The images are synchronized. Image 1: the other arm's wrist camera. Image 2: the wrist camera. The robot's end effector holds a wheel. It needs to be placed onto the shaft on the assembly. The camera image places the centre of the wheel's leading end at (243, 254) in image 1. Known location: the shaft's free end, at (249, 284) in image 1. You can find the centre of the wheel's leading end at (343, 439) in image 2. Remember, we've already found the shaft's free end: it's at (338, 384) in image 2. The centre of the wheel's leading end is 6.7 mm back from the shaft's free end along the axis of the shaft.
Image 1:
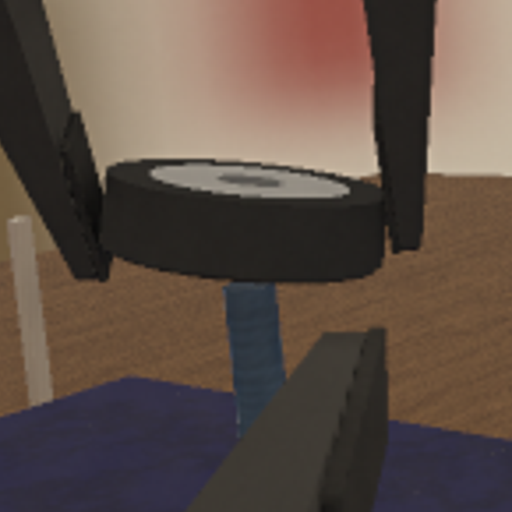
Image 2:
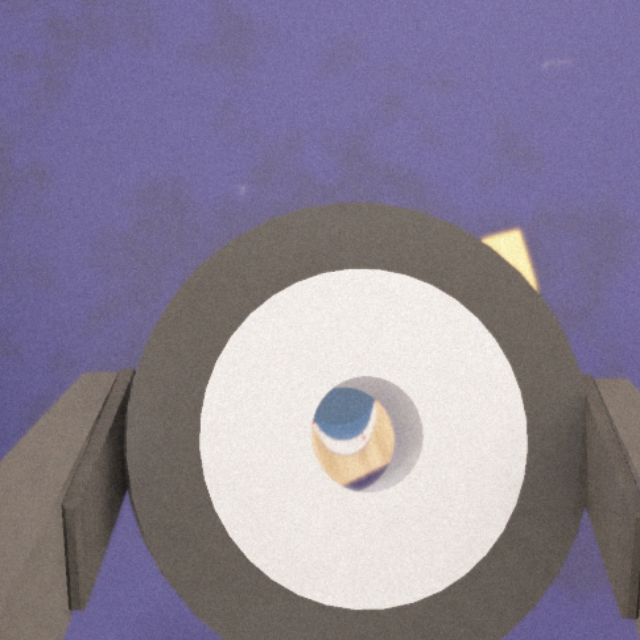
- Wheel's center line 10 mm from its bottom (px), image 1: (249, 197)
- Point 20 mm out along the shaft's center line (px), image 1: (236, 173)
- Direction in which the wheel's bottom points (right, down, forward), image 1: [-0.12, 0.99, 0.09]
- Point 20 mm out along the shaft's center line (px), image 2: (335, 369)
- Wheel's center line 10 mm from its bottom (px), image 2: (361, 435)
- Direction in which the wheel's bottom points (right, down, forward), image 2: [-0.19, 0.23, 0.95]
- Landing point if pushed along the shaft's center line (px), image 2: (343, 441)
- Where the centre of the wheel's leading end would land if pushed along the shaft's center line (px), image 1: (247, 292)
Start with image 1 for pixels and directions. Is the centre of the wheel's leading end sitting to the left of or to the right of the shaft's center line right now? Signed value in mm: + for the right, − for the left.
-0.4
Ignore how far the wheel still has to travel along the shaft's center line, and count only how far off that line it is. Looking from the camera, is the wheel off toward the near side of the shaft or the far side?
Near side
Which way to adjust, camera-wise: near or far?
Far.
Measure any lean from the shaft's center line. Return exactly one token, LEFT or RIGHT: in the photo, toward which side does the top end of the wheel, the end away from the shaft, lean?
RIGHT
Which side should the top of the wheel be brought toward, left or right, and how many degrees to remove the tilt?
Left, 11.6°
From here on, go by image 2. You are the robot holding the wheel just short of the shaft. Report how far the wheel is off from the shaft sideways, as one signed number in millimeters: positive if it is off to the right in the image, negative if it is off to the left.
+0.6 mm
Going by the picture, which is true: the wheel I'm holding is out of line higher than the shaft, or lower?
lower
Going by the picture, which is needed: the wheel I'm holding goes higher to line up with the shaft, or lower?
higher
